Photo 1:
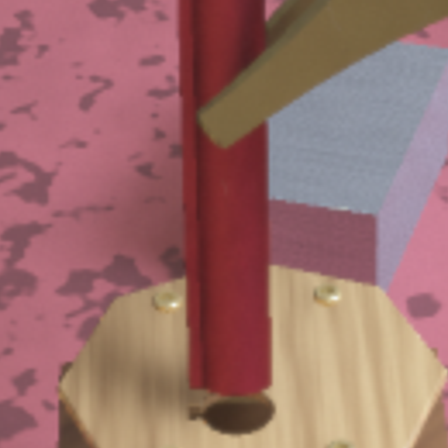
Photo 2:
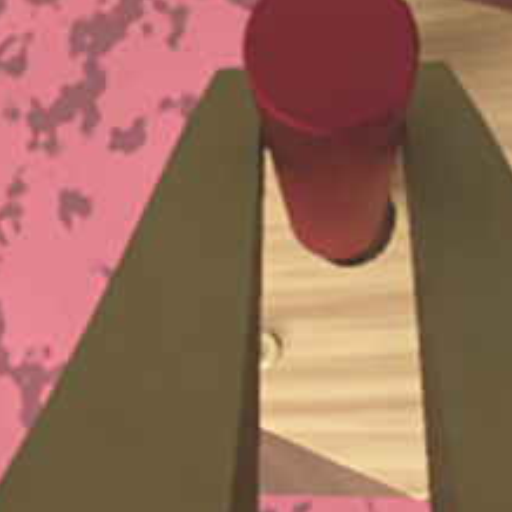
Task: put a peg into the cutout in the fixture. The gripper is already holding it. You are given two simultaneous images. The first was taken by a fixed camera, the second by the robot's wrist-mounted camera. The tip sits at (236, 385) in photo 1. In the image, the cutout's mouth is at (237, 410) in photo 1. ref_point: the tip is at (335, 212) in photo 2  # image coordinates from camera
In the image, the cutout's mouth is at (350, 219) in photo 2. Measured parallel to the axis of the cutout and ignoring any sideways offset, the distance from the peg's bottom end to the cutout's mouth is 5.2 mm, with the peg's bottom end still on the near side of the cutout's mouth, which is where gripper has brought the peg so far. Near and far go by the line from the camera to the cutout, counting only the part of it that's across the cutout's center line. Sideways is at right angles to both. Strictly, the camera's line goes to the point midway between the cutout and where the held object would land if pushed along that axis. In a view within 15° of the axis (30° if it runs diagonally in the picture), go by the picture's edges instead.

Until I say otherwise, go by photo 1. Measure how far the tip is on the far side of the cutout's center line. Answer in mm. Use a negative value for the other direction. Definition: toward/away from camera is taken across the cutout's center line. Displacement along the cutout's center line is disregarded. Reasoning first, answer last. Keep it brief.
Photo 1: tip at (236, 385), cutout at (237, 410)
Photo 2: tip at (335, 212), cutout at (350, 219)
Let g be the gap along the axis, d the offset away from photo 1's camera, and s the offset to the right in photo 1
s ≈ 0.0 mm
In photo 1 it looks 4.0 mm out along the axis: 0.76 g + 0.65 d = 4.0
In photo 2 it looks 2.0 mm out along the axis: 0.39 g - 0.84 d - 0.38 s = 2.0
Solving: g = 5.2 mm, d = 0.0 mm
=> 0.0
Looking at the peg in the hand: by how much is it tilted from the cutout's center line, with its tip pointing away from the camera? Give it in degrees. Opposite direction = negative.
-21
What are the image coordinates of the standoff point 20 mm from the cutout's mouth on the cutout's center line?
(234, 311)
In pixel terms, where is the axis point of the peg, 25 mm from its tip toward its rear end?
(232, 231)
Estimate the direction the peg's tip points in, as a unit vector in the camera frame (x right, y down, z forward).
[0.05, 0.92, 0.38]
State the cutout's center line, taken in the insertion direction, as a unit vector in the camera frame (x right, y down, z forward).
[0.07, 0.72, 0.69]
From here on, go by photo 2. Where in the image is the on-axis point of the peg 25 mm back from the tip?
(334, 172)
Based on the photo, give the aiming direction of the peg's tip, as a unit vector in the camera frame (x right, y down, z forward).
[0.02, 0.11, 0.99]
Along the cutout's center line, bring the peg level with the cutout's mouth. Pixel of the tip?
(351, 219)
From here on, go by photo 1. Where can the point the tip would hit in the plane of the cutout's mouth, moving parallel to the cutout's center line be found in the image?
(237, 410)
